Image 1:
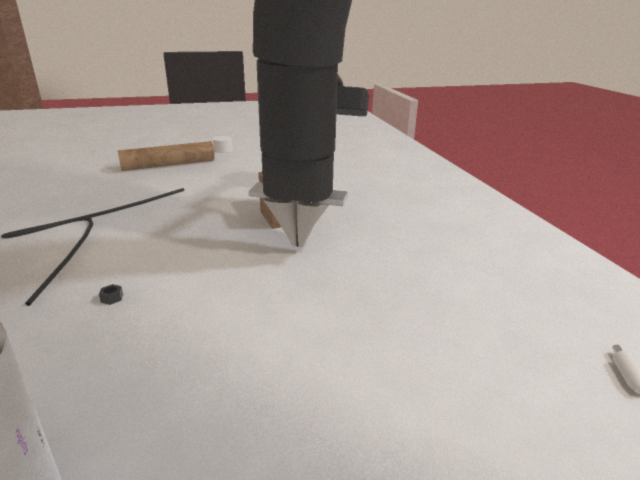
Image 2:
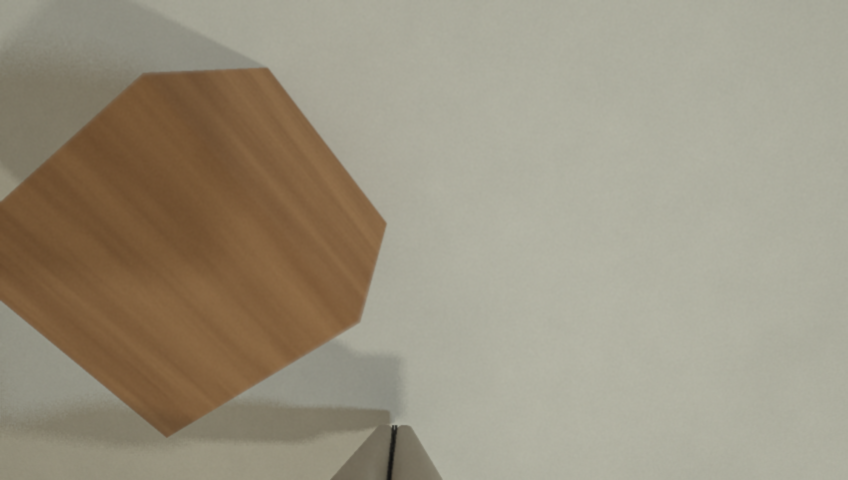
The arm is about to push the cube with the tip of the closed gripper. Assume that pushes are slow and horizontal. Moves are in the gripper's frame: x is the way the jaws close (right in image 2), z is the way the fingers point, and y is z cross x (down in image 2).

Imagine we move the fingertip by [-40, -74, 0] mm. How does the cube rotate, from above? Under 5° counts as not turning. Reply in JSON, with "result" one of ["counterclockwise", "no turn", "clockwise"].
{"result": "clockwise"}
